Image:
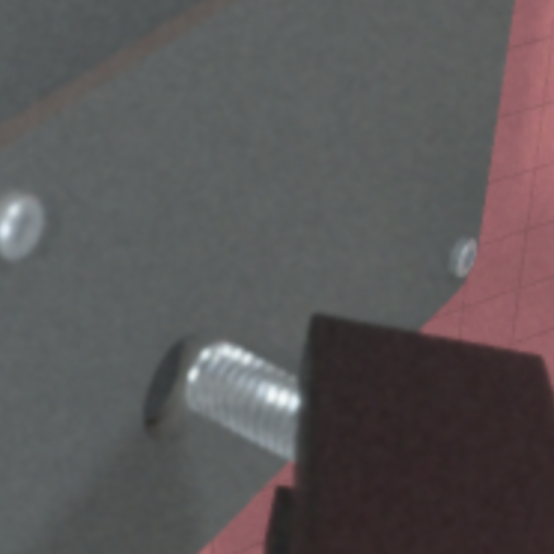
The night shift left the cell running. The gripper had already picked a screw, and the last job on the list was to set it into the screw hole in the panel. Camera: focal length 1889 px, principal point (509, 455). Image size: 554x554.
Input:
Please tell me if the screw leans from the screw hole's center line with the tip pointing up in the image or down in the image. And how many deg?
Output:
up, 4 degrees
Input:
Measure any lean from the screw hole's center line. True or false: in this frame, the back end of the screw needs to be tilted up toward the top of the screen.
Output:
True
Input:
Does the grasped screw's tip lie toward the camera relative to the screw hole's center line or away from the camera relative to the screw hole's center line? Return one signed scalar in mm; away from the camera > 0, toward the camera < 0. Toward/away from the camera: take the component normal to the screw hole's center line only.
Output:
-1.8
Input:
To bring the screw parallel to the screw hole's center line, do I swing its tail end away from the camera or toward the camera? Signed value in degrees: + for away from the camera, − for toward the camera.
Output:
+6
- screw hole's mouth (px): (175, 387)
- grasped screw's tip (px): (208, 374)
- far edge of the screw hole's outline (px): (192, 394)
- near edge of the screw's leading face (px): (190, 367)
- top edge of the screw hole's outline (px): (192, 346)
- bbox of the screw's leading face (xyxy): [184, 341, 232, 408]
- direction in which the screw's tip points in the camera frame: [-0.83, -0.42, 0.36]
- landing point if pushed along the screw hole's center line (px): (175, 361)
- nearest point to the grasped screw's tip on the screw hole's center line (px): (207, 401)
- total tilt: 7 degrees
